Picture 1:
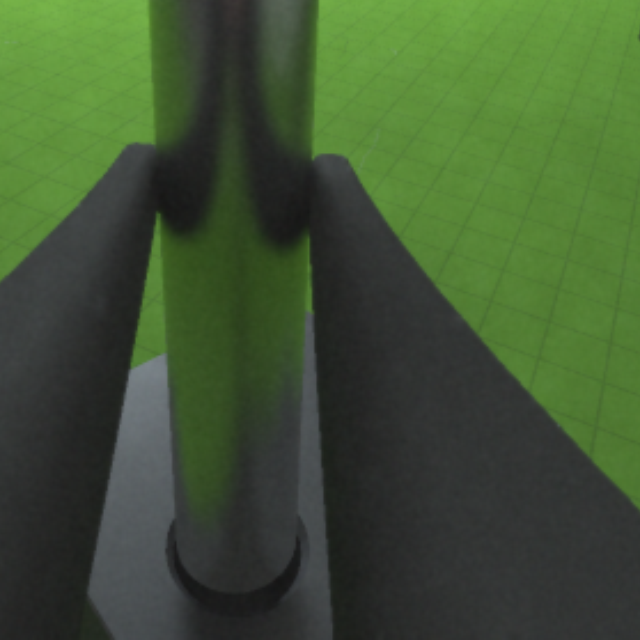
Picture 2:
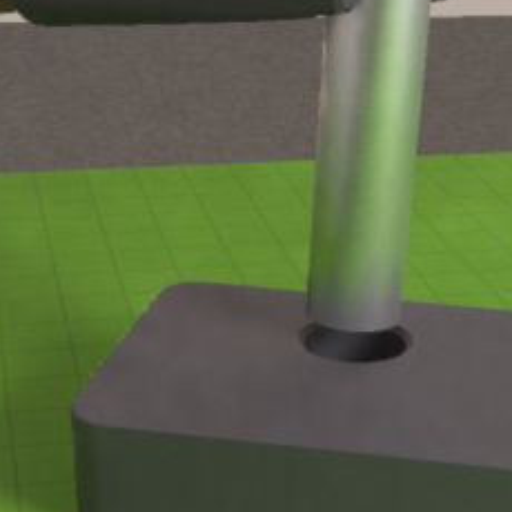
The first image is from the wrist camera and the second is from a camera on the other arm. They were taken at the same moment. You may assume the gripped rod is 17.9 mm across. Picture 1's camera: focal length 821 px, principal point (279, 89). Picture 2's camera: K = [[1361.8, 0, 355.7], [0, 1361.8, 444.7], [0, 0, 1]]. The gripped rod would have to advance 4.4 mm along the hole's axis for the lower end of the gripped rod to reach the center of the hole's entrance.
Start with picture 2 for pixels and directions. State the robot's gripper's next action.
Tilt the gripped rod's upper end 2.4° left and 2.1° closer to the camera, pivoting on its bottom. Move the gripped rod 0.0007 m right and 0.0014 m closer to the camera. Then slide it straight in.
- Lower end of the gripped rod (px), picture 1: (236, 534)
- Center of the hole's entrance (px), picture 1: (238, 544)
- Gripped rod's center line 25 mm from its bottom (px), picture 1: (235, 411)
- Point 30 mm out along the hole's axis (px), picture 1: (249, 400)
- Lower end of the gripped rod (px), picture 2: (352, 314)
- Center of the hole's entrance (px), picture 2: (355, 338)
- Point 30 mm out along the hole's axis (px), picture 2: (361, 184)
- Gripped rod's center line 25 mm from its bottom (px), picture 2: (363, 184)
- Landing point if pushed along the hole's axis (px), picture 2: (351, 335)
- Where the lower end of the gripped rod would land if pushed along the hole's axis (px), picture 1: (235, 553)
